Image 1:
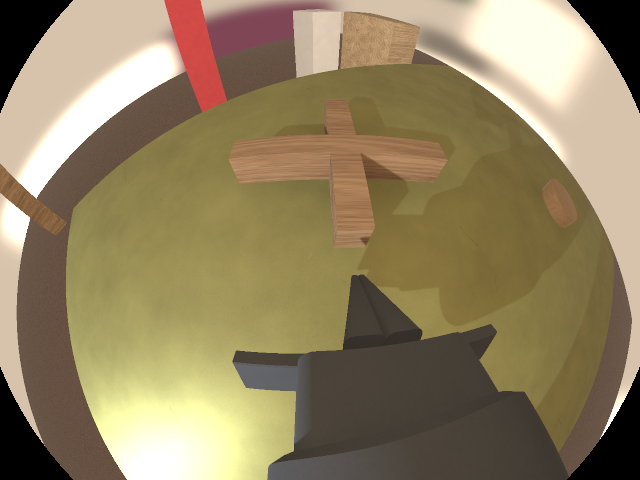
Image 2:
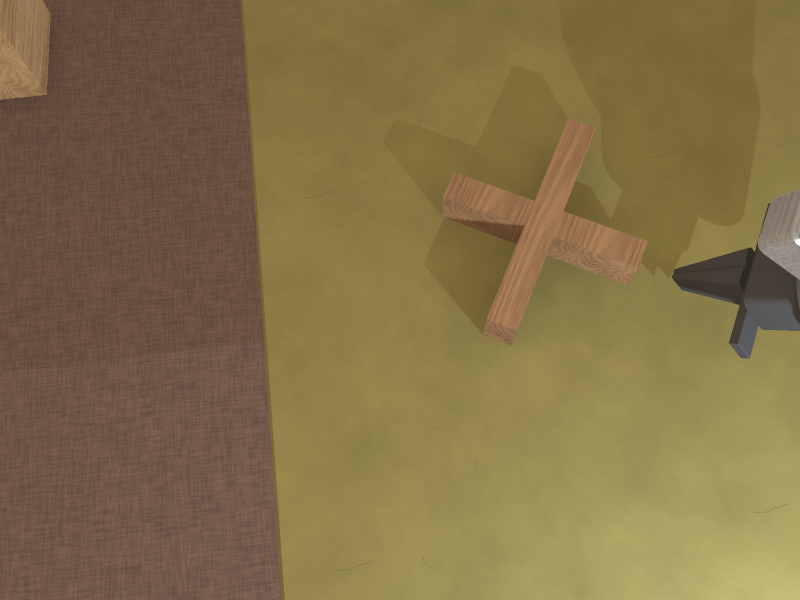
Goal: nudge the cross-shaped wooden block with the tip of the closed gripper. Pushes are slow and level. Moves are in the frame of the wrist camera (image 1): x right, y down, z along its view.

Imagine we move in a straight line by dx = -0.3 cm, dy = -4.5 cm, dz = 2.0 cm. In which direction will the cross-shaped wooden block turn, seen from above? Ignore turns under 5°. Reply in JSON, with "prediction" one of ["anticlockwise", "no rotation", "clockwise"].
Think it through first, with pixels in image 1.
The push goes from (356, 286) to (347, 210).
In image 1, it goes mostly up.
The center of mass is at (342, 157).
The push's line passes through the center of mass.
Pushing up, through the center of mass, slides it with almost no turn.
Answer: {"prediction": "no rotation"}

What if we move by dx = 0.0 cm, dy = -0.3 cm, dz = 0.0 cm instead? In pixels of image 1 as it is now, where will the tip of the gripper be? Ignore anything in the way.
(356, 281)

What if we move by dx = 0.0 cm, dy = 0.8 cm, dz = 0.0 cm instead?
(356, 300)
